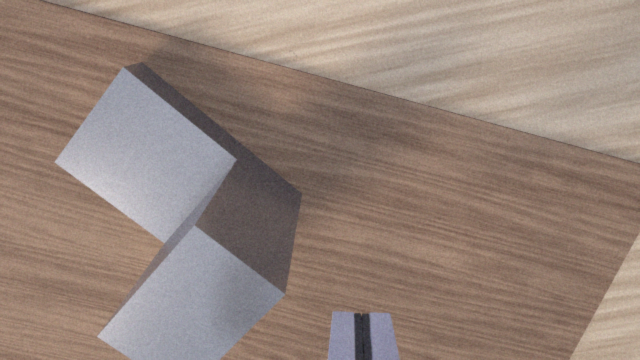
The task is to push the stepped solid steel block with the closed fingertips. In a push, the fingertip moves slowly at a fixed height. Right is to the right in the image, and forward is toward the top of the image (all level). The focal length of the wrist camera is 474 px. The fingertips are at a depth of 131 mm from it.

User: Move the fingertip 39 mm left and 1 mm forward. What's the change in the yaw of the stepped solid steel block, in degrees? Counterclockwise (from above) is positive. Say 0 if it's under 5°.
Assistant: -15

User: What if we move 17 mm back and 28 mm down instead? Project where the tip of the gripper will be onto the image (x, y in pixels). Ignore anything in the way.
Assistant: (354, 314)

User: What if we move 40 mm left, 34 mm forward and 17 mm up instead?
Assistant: (187, 239)

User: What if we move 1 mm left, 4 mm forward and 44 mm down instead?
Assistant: (350, 239)
